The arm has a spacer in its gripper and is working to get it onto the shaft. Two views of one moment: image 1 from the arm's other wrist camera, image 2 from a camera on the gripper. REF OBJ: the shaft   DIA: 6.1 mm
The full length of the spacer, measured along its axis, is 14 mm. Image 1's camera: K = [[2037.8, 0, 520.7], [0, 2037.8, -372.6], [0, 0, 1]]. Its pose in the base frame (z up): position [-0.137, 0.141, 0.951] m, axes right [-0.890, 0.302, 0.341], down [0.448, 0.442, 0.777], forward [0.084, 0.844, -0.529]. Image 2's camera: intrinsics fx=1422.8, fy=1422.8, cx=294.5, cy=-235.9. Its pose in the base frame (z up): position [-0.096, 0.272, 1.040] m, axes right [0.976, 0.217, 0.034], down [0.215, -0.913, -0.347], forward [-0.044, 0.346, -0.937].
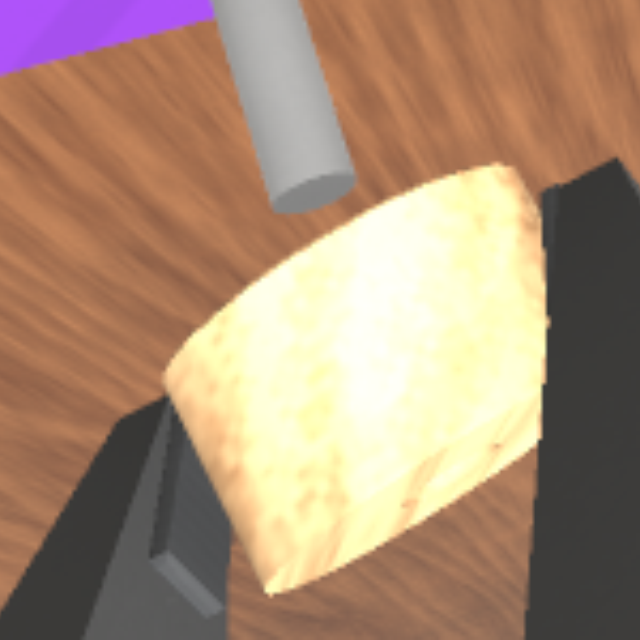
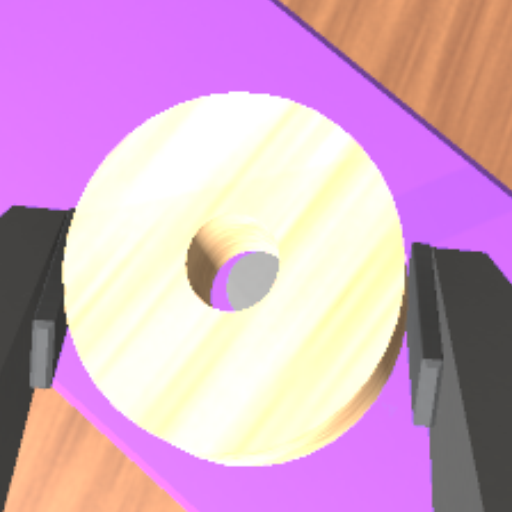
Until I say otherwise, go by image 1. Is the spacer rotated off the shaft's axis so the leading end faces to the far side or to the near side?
Near side

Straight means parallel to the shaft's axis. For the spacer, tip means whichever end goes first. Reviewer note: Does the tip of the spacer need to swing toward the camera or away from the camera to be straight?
The tip needs to swing 5° away from the camera.

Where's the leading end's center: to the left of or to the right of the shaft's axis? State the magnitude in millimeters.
0 mm

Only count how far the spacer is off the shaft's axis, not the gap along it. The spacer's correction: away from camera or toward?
Away from the camera.

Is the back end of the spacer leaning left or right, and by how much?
Right, 11°

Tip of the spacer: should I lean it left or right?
Right.

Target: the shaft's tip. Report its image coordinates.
(314, 193)

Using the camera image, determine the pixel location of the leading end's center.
(343, 275)

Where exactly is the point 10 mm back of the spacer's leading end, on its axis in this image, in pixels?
(417, 411)

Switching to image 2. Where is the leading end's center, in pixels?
(253, 294)

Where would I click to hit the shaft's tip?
(259, 286)

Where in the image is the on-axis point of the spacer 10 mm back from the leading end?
(239, 272)

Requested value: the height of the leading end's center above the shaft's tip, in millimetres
6 mm

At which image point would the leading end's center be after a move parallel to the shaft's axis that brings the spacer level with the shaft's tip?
(253, 294)

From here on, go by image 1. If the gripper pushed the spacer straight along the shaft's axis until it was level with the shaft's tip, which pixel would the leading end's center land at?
(316, 188)

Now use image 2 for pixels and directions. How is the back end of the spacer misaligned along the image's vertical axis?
Tilted up

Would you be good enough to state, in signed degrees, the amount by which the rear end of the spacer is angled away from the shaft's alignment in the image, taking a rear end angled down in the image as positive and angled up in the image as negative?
-10°
